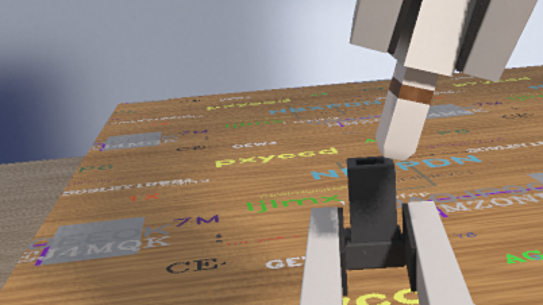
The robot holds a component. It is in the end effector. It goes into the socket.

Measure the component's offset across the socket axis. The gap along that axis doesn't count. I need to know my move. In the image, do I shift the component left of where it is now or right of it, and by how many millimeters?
Left of it, 4.3 mm
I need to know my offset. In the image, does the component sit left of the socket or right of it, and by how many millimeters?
Right of it, 4.3 mm
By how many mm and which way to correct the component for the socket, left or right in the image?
4.3 mm left
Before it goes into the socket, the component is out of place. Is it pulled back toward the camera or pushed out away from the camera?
Pulled back
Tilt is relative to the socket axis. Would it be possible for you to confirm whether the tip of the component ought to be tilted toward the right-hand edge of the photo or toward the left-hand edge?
It ought to be tilted toward the right-hand edge.
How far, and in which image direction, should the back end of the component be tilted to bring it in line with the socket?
18° to the left
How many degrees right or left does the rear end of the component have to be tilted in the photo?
18° left.
